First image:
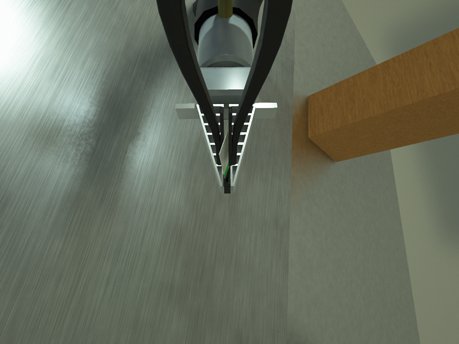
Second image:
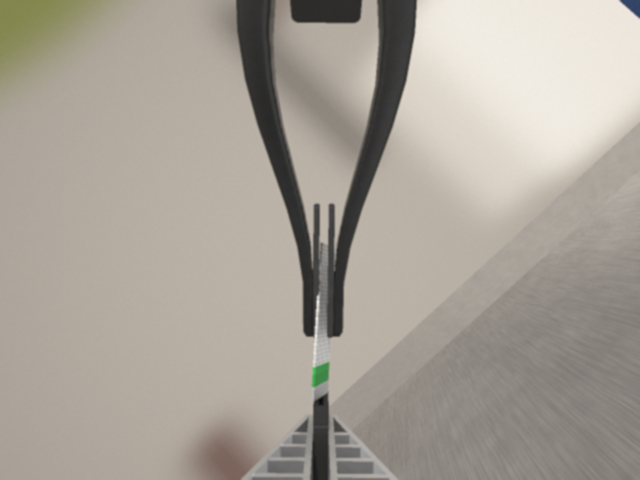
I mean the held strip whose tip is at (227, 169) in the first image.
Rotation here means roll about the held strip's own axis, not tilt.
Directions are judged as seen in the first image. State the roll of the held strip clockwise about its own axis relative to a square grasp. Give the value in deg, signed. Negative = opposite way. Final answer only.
19
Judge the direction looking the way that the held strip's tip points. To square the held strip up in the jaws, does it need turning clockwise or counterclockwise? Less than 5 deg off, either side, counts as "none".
counterclockwise
